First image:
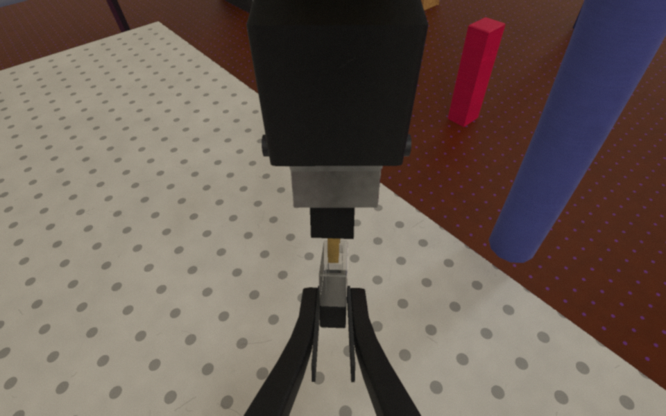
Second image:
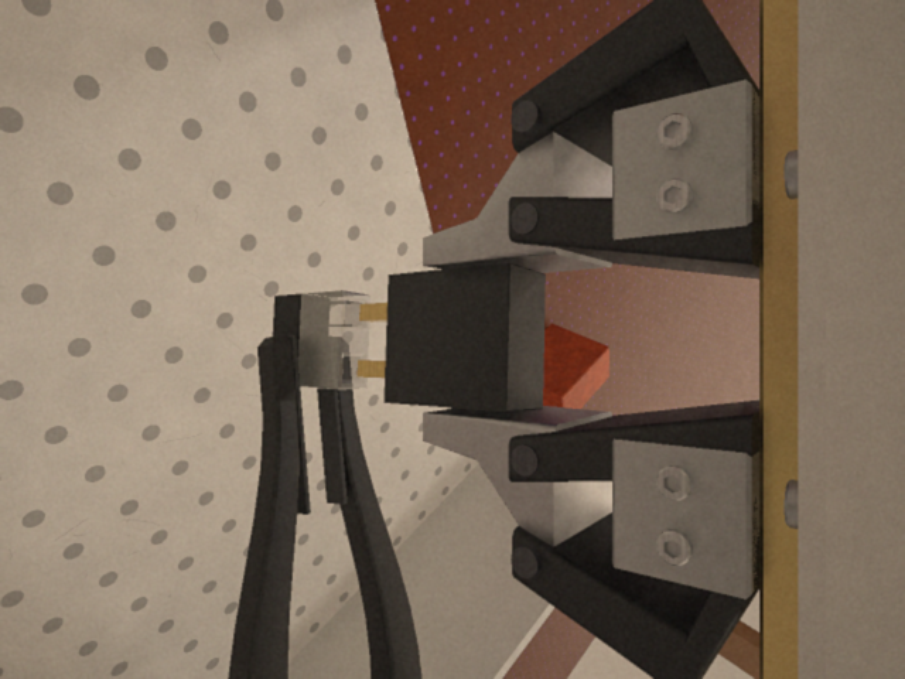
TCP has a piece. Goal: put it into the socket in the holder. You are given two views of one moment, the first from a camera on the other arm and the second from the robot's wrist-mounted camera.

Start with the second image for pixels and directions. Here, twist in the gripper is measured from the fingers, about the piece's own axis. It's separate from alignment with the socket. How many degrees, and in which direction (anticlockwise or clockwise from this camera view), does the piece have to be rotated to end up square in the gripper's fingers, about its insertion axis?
3°, anticlockwise

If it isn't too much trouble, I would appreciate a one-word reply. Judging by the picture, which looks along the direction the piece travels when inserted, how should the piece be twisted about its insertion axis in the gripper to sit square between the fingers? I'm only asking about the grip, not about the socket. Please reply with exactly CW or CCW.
CCW

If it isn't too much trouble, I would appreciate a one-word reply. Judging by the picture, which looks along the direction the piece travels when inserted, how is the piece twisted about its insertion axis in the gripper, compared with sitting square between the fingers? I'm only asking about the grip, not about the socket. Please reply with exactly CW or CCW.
CW
